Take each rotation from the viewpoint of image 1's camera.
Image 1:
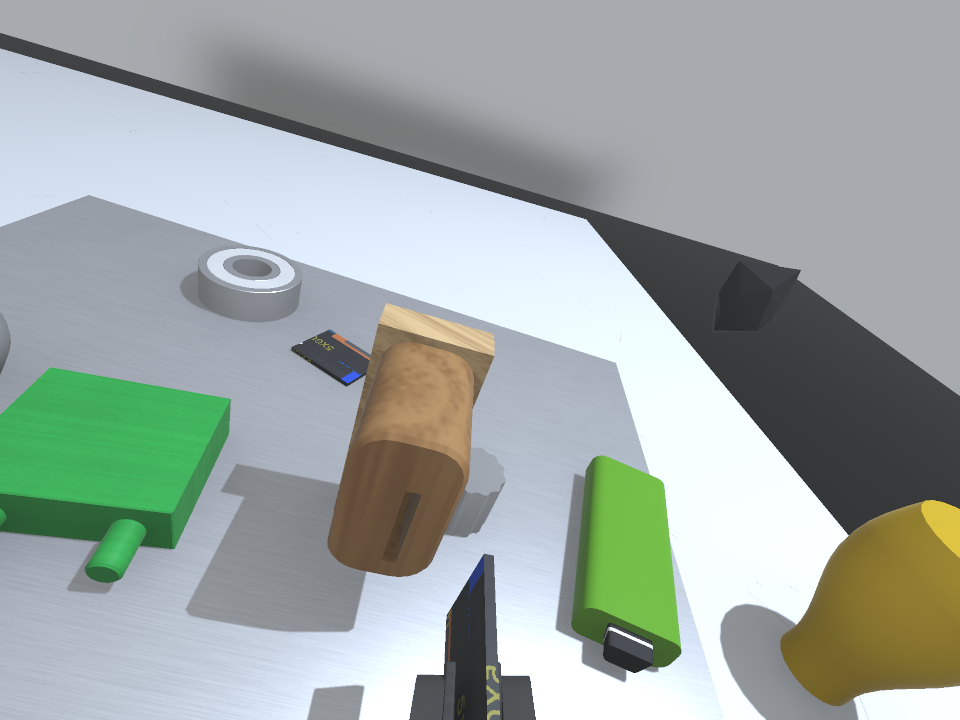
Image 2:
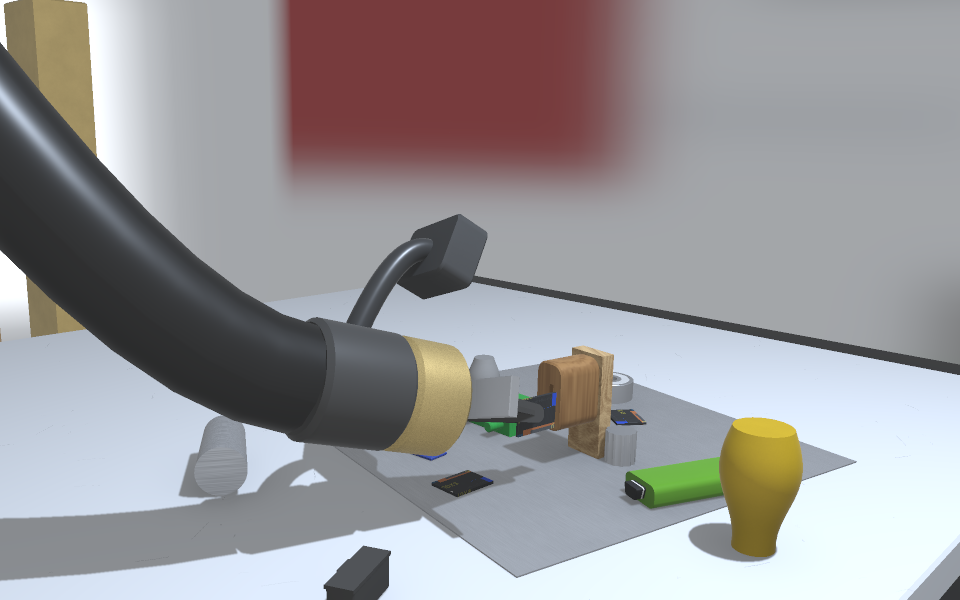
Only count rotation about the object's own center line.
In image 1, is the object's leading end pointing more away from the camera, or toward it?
away
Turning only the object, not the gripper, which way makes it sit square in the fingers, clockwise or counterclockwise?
counterclockwise
